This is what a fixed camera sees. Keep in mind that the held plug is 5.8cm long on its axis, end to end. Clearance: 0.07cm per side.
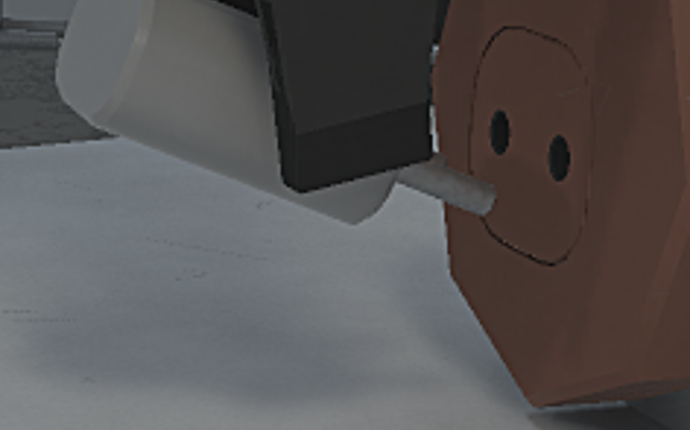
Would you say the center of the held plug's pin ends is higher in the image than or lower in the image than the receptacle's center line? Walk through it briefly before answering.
Tip at (465, 185), receptacle at (528, 145)
Gap along the axis ≈ 11.7 mm
Pushed straight in, it lands at (539, 181)
Its miss has a component of 37.0 px down in the image
Scale that way ≈ 7.17 px/mm
Offset = 37.0 / 7.17 = 5.2 mm
So: lower
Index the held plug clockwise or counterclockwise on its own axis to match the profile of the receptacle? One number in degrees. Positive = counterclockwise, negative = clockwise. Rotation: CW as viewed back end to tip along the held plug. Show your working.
Across its tip, its midline runs from (458, 199) to (471, 171)
Matched to the receptacle, that would run from (459, 199) to (471, 171)
So it's rolled about 2° clockwise
So: +2
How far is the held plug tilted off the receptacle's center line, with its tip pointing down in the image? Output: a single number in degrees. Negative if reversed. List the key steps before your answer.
Tip at (465, 185)
50 mm back along its center line: (153, 61)
If it were straight, that would be at (132, 203)
The difference has a component of 140.7 px up in the image
At about 7.63 px/mm, that's 140.7 / 7.63 = 18.4 mm
Its back end leans asin(18.4 / 50) = 22° that way, so its tip points down in the image
So: +22
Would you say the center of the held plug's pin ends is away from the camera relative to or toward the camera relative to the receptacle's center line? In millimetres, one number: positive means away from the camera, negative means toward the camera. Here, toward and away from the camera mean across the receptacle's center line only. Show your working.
Tip at (465, 185), receptacle at (528, 145)
Gap along the axis ≈ 11.7 mm
Pushed straight in, it lands at (539, 181)
Its miss has a component of 10.0 px toward the camera
Scale that way ≈ 3.19 px/mm
Offset = 10.0 / 3.19 = 3.1 mm
So: -3.1
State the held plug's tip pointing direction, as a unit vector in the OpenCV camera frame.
[0.89, 0.24, 0.40]
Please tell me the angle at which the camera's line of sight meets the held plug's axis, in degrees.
65°
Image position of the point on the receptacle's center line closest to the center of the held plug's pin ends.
(454, 148)
